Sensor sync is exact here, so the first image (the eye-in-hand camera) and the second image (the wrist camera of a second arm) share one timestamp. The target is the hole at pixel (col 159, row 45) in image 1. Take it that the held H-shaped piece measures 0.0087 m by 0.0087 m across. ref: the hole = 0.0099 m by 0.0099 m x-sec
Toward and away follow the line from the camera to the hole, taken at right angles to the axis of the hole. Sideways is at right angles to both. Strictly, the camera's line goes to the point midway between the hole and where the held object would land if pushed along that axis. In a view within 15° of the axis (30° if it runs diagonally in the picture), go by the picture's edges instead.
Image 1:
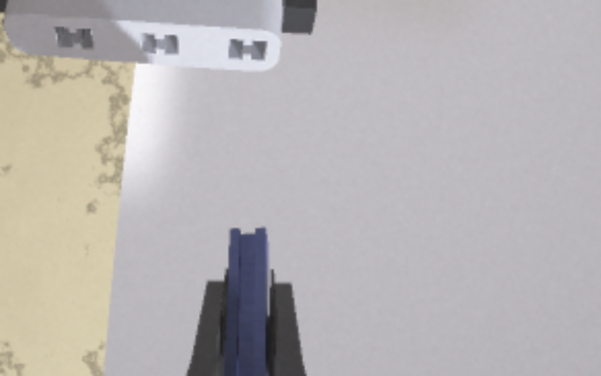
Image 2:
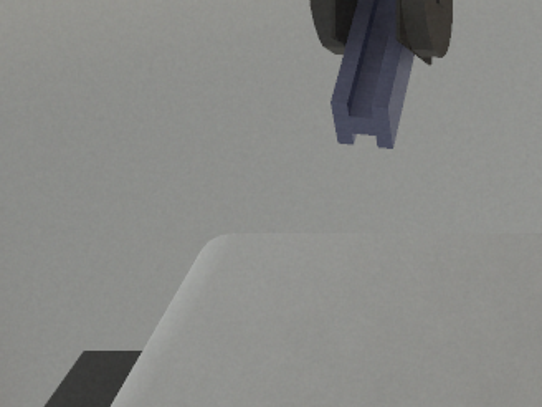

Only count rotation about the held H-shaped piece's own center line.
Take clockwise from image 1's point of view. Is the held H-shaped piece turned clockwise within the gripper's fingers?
No
